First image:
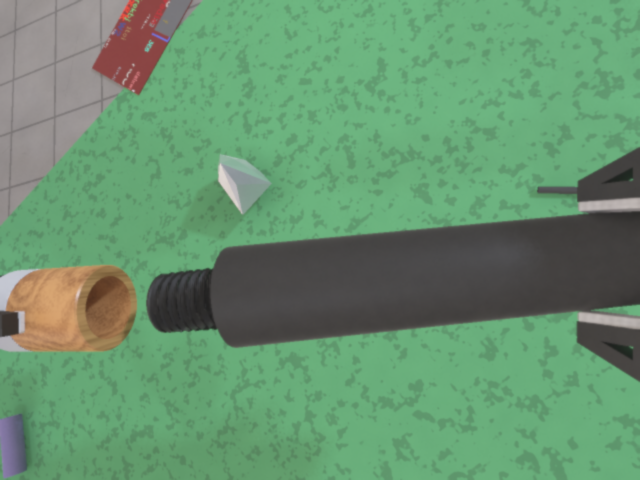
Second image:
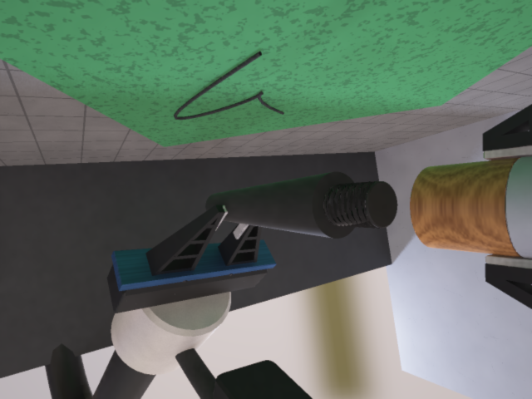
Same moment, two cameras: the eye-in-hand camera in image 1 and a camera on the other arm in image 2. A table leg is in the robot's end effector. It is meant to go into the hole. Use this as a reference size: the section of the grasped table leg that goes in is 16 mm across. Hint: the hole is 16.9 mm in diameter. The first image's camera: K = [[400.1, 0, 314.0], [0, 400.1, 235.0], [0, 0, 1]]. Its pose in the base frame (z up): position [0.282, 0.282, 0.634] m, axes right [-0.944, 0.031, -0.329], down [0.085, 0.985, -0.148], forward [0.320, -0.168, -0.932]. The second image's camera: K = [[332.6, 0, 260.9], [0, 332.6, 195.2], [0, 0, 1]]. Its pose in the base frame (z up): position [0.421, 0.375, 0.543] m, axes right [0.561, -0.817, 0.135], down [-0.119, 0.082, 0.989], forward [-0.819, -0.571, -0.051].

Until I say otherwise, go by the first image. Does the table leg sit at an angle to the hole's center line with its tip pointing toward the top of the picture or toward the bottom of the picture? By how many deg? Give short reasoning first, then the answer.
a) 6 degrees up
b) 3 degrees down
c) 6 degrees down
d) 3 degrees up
Tip at (163, 303)
50 mm back along its center line: (350, 284)
If it were straight, that would be at (351, 296)
The difference has a component of 12.0 px toward the top of the picture
At about 4.29 px/mm, that's 12.0 / 4.29 = 2.8 mm
Its rear end leans asin(2.8 / 50) = 3° that way, so its tip points toward the bottom of the picture
=> b

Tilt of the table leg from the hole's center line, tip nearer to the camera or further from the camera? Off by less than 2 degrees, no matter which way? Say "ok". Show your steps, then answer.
If it were straight, the table leg would be seen about 56° from end-on
It's seen about 55° from end-on
Its rear end leans 56 - 55 = 1° nearer to the camera, so its tip points further from the camera
=> ok

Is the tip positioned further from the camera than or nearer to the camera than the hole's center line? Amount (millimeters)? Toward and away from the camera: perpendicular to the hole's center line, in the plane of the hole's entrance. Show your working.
The first image: tip at (163, 303), hole at (109, 307)
The second image: tip at (383, 204), hole at (431, 206)
Let g be the gap along the axis, d the offset away from the first image's camera, and s the offset downward in the first image
s ≈ -0.5 mm
In the first image it looks 12.7 mm out along the axis: 0.76 g + 0.65 d = 12.7
In the second image it looks -0.8 mm across the axis (down is positive): -1.0 d + 0.09 s = -0.8
Solving: g = 16.1 mm, d = 0.8 mm
=> further, 0.8 mm
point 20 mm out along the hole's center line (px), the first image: (175, 304)
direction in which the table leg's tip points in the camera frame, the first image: [-0.96, 0.13, 0.23]
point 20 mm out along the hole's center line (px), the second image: (372, 206)
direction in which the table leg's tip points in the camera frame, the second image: [0.52, -0.03, -0.85]
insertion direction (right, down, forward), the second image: [0.57, -0.03, -0.82]
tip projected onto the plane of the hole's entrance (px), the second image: (432, 204)
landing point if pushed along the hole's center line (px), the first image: (111, 305)

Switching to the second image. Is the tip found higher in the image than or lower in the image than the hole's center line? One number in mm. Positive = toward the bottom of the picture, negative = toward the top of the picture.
-0.8

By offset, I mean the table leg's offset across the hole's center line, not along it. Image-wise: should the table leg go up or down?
Down
